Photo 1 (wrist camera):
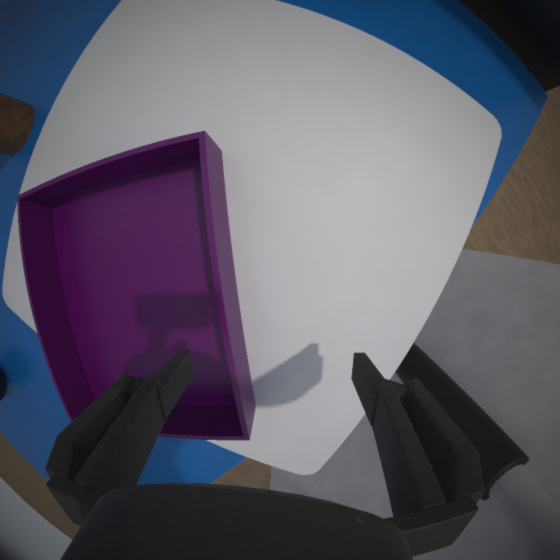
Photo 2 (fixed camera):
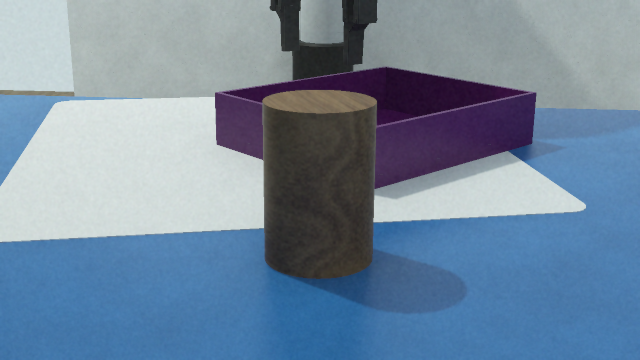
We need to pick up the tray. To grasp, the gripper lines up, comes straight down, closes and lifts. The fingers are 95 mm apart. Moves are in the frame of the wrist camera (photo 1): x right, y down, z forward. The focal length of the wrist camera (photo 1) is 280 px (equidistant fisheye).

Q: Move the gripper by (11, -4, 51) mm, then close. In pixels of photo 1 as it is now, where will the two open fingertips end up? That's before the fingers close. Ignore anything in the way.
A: (224, 339) and (349, 340)

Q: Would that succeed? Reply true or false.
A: true

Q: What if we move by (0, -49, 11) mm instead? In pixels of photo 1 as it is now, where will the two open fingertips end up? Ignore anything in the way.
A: (194, 282) and (350, 282)

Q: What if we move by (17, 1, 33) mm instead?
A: (229, 353) and (364, 352)

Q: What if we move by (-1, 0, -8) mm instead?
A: (186, 367) and (354, 370)

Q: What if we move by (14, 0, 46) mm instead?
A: (228, 347) and (355, 347)
